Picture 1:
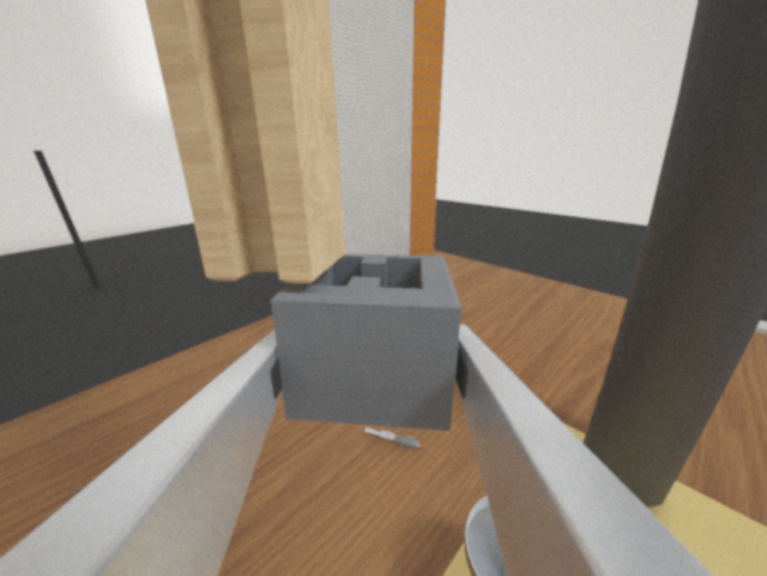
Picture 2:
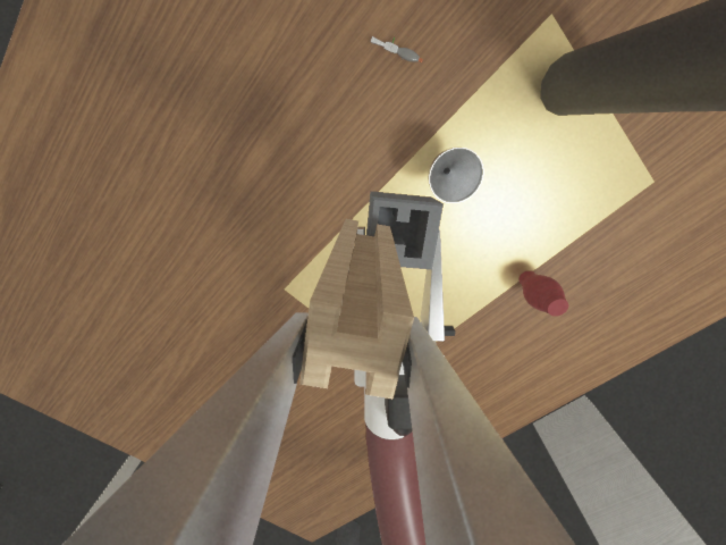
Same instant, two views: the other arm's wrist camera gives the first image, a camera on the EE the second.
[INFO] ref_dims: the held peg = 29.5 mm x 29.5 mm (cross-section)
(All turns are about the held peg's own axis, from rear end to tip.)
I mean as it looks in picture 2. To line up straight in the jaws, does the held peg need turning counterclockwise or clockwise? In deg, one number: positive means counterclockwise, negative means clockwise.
8
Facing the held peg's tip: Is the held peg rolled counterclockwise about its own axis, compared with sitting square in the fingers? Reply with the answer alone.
yes
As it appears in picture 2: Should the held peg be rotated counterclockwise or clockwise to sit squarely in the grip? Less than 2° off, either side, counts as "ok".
counterclockwise
